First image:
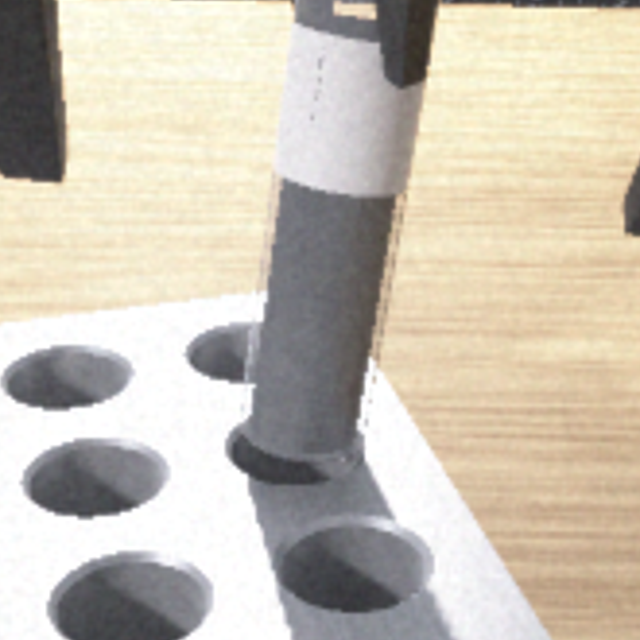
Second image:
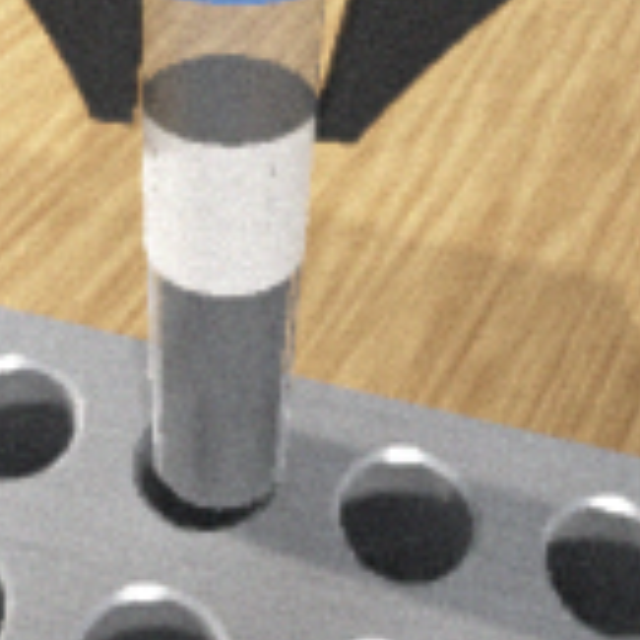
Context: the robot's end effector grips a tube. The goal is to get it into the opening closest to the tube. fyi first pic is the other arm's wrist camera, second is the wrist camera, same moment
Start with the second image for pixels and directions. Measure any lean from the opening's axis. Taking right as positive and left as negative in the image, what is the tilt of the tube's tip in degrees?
3.7°
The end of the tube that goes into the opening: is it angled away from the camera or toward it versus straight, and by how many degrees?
Toward the camera, 10.4°
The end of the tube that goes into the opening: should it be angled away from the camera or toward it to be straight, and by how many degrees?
Away from the camera, 10.4°
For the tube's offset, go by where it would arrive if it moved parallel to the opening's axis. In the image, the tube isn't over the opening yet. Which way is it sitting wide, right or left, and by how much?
Right, 2.3 mm
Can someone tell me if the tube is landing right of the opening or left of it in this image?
It's landing right of it.
